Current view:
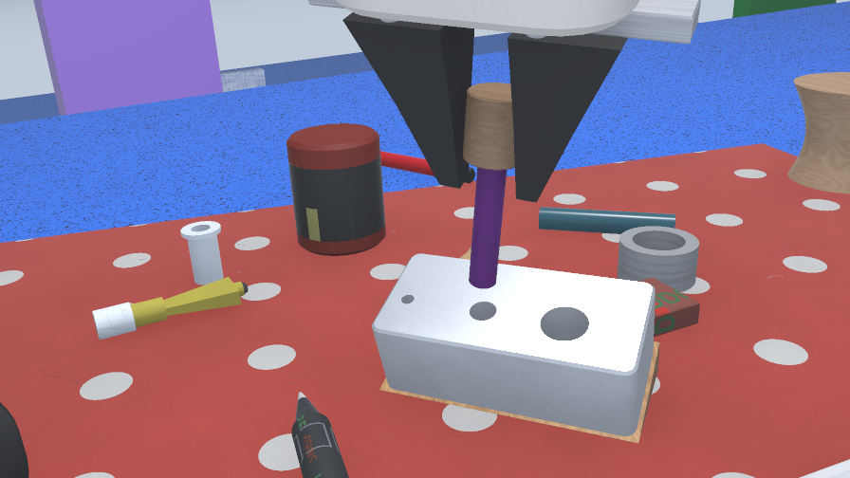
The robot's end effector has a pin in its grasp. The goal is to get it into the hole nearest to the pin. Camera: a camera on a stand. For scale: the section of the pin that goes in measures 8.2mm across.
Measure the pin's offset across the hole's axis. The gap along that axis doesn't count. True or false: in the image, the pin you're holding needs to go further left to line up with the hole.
True
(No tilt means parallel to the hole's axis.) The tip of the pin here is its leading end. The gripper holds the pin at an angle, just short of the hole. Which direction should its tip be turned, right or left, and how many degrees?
Right, 12 degrees
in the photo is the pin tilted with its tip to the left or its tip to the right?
left
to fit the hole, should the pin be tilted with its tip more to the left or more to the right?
right
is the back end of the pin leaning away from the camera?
yes
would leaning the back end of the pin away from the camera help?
no
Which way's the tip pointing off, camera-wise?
Toward the camera.
